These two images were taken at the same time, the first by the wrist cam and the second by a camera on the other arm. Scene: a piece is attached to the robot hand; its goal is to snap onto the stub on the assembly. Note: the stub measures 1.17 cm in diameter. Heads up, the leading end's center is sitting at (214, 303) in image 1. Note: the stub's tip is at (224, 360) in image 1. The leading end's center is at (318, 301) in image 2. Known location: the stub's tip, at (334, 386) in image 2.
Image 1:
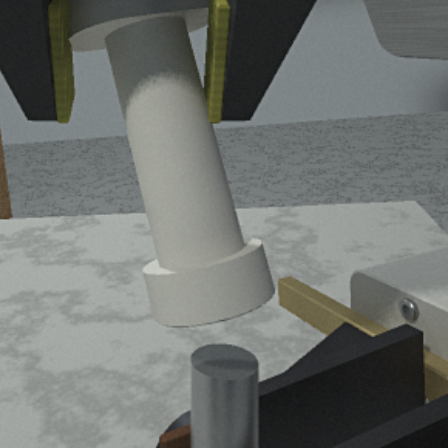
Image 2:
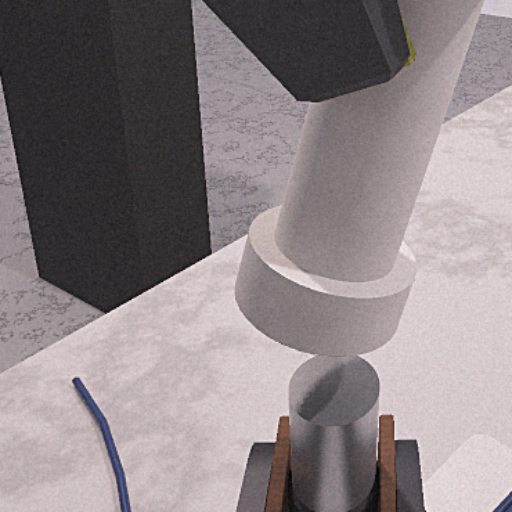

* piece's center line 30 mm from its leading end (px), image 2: (387, 77)
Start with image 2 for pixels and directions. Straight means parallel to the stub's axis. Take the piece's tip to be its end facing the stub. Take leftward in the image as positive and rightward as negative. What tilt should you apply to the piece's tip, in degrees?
-15.0°
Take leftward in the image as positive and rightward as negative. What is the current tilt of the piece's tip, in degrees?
15.0°
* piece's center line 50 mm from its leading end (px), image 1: (142, 22)
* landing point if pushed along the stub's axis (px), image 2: (319, 366)
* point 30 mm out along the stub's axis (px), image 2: (335, 191)
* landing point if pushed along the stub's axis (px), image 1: (214, 371)
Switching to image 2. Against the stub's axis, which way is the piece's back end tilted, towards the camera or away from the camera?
away
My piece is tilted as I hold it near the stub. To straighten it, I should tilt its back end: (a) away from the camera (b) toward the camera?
b
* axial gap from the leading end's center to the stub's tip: 11.4 mm
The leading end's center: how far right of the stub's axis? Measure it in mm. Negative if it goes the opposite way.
-2.0
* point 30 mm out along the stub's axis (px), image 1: (224, 188)
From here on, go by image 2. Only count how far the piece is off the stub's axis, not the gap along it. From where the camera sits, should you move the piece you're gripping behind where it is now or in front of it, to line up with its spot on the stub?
In front
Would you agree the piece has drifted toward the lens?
No
